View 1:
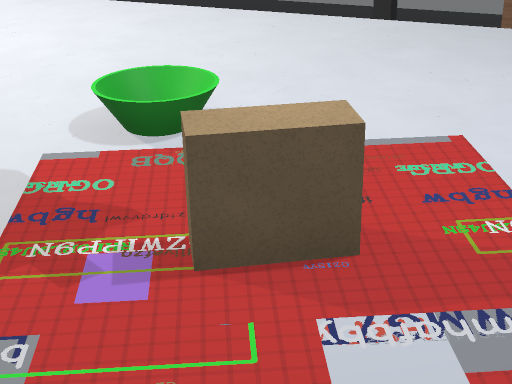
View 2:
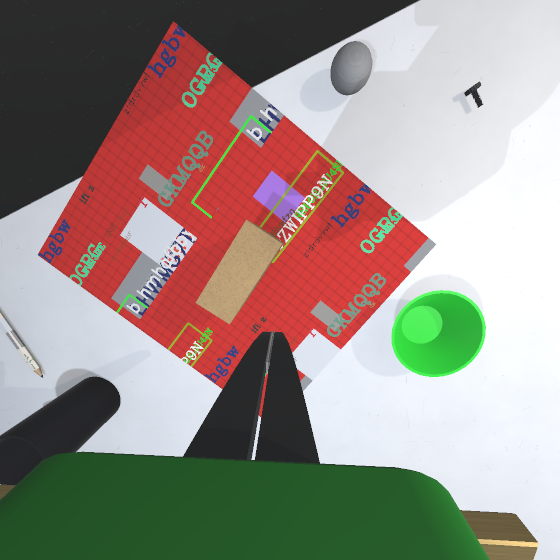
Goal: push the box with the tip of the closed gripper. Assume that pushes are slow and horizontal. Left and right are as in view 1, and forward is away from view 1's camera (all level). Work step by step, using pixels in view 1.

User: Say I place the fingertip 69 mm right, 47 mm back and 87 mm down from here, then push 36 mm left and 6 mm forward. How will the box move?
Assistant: Center of mass: [271, 184]
Path: [384, 131] to [320, 129]
Looking along the push, its line passes 14 mm right of the center of mass.
Pushing on the right turns it counterclockwise.
Answer: It slides, and turns counterclockwise by about 10° (seen from above).
